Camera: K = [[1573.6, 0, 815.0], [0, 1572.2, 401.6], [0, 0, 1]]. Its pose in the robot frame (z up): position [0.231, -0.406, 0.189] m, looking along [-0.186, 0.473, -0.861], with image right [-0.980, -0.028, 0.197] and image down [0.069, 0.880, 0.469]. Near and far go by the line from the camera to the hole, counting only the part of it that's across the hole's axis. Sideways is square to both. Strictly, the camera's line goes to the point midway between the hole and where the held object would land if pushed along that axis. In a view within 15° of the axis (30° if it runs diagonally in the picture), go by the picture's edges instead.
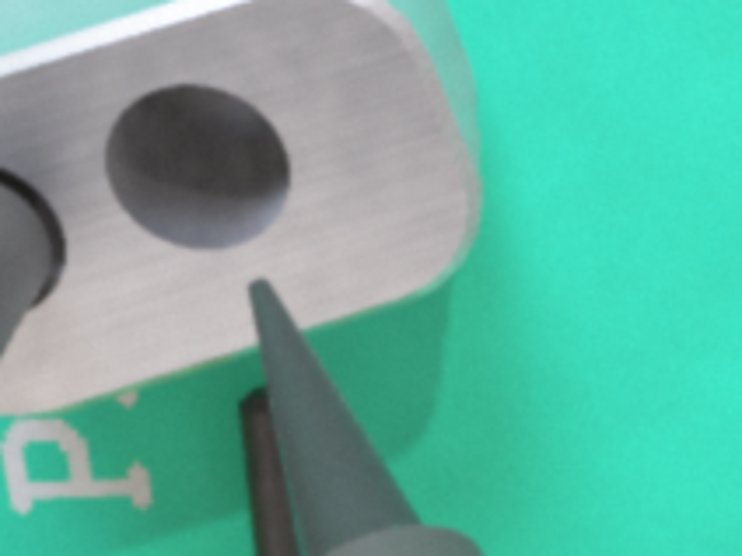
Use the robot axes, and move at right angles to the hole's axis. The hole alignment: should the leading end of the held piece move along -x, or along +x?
+x
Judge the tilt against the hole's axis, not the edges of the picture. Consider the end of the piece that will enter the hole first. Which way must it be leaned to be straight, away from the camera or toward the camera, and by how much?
Away from the camera, 10°
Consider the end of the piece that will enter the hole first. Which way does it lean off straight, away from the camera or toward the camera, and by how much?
Toward the camera, 10°
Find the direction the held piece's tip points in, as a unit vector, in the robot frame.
[0.30, -0.31, -0.90]
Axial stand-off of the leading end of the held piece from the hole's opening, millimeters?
31 mm
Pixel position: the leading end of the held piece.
[259, 287]
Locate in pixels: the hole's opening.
[199, 169]
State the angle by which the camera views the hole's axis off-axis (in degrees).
22 degrees
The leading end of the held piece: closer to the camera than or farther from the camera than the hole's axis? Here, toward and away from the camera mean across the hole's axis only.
Closer
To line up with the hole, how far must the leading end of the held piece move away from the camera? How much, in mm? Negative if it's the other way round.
4
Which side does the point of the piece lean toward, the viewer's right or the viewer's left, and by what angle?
The viewer's left, 23°
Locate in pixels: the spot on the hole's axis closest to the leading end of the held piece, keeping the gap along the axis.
[144, 302]
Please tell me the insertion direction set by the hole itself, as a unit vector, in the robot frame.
[0.00, 0.00, -1.00]
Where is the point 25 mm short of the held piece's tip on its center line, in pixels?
[349, 509]
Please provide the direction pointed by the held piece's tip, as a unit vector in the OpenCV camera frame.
[-0.46, -0.67, 0.58]
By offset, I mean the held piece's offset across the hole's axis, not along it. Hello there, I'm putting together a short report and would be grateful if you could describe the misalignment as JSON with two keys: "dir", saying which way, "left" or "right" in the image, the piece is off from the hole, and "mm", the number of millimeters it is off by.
{"dir": "right", "mm": 8}
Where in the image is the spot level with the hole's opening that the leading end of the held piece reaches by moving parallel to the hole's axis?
[293, 158]
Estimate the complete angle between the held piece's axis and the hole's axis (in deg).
25 degrees
